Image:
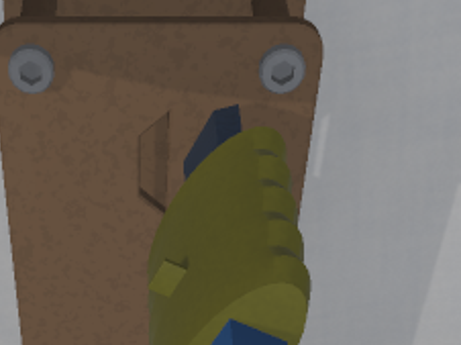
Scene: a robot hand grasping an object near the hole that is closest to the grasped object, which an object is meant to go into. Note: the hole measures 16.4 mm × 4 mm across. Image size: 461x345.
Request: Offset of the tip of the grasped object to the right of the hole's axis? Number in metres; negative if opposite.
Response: 0.008
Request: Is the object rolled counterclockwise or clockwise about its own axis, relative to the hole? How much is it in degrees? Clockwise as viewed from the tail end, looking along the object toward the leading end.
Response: 26° clockwise
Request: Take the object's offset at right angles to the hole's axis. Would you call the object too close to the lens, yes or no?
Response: Yes
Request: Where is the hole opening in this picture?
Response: [154, 167]
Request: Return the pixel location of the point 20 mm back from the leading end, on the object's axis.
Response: [213, 222]
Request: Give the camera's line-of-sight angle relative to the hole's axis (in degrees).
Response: 31
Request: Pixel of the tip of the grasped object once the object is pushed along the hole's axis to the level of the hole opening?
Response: [205, 132]
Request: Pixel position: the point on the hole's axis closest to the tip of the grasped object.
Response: [154, 174]
